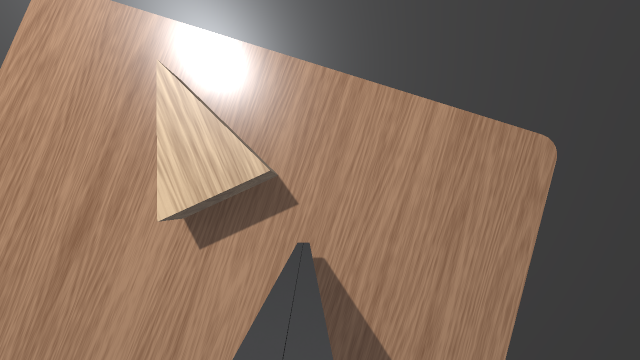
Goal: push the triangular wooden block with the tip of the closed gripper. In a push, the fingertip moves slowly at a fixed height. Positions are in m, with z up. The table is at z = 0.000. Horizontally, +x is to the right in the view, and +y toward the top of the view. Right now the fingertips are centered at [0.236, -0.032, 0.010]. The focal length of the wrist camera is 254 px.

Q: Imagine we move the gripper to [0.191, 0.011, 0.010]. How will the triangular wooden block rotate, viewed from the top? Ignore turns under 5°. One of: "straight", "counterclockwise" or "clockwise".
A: straight

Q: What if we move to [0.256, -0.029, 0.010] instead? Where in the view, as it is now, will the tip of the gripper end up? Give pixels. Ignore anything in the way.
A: [341, 248]

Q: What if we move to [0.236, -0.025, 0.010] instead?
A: [303, 242]
